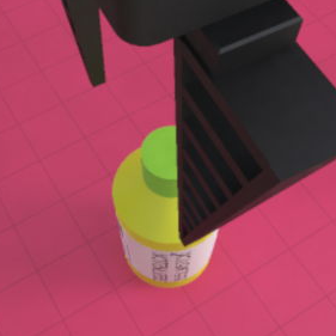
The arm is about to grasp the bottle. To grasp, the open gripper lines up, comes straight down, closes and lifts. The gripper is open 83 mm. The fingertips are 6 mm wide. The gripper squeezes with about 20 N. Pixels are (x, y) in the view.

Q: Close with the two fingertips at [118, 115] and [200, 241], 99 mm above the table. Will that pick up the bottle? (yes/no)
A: yes
